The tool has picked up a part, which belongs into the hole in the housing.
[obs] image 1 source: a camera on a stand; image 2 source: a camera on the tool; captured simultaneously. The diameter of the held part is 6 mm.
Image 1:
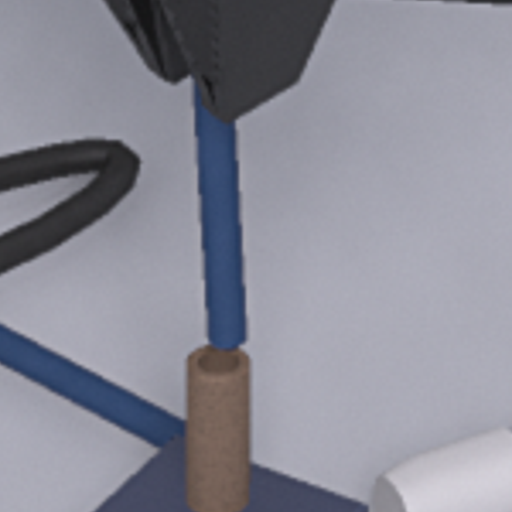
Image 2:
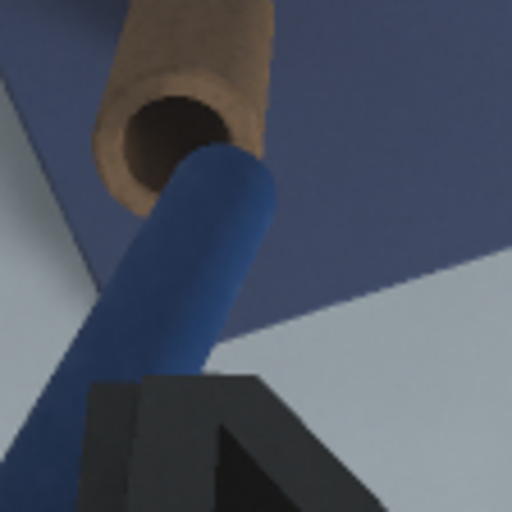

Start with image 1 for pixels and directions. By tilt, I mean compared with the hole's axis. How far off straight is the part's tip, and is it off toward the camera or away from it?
7°, toward the camera
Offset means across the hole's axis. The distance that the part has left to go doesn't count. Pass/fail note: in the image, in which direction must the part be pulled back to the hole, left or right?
Left
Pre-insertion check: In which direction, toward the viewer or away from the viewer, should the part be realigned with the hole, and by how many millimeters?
Away from the viewer, 3 mm
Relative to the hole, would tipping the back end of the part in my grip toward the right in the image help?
Yes
